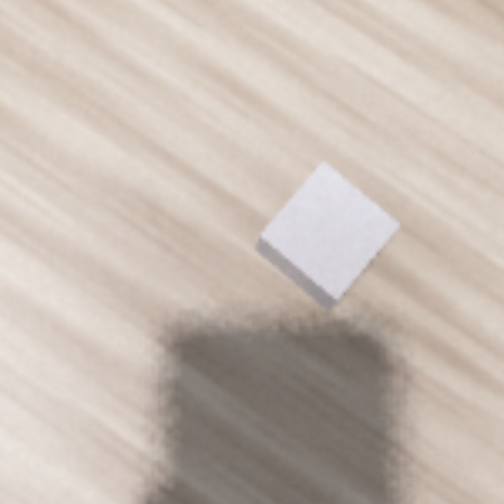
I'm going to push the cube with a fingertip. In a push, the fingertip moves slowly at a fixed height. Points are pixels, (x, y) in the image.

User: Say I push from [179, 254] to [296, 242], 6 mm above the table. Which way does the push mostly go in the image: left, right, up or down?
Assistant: right

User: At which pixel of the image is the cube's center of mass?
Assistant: [325, 237]

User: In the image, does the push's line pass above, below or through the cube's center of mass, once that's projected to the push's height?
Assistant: Through it

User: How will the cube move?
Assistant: It slides along with almost no turn.
